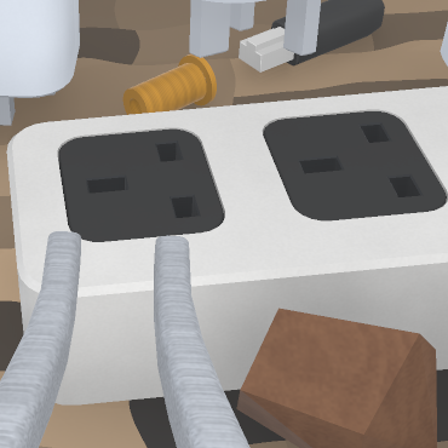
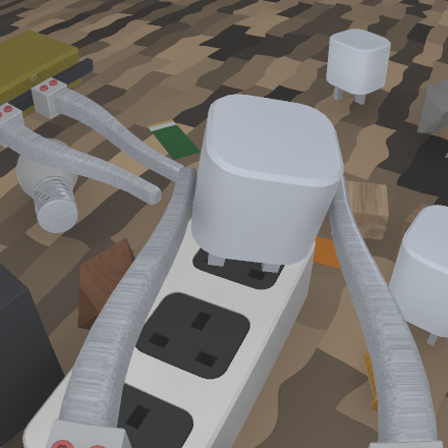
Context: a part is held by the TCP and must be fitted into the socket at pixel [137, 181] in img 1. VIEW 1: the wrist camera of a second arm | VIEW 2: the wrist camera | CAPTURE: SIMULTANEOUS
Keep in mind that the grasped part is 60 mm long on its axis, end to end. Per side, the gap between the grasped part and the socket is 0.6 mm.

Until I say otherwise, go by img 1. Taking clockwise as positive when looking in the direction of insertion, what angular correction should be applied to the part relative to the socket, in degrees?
25°

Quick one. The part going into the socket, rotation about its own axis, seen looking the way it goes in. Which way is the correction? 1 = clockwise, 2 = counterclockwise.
1

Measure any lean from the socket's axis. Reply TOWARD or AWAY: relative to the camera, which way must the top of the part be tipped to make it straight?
TOWARD

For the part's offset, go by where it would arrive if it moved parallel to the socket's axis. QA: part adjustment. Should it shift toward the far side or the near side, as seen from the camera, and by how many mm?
Near side, 14.4 mm

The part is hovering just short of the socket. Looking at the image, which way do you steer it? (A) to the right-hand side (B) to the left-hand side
B

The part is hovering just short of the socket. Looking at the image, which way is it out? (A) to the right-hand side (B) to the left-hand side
A

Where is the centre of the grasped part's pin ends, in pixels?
[235, 46]

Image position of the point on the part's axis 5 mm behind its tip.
[236, 25]

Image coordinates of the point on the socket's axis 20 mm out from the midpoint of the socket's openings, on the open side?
[138, 111]

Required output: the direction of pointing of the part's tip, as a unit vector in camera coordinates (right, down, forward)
[0.04, 0.84, 0.53]

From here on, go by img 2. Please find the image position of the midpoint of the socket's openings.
[243, 254]

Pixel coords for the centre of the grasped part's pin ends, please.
[242, 247]

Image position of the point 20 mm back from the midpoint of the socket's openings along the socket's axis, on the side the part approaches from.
[243, 223]

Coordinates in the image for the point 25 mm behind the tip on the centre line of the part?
[255, 205]

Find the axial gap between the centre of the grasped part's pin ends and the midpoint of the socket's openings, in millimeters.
28.9 mm

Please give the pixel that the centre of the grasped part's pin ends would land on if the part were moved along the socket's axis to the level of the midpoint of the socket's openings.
[241, 293]

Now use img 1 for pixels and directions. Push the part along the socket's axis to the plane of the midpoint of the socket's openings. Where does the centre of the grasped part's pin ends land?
[225, 149]

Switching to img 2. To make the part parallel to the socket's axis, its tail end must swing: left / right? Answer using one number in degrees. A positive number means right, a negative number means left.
-10

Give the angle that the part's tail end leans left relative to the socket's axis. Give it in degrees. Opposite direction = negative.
-10

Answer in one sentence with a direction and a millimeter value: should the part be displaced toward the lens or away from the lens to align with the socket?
It should be displaced 25.5 mm away from the lens.

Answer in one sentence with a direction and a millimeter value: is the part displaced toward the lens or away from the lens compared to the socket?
It is displaced 25.5 mm toward the lens.
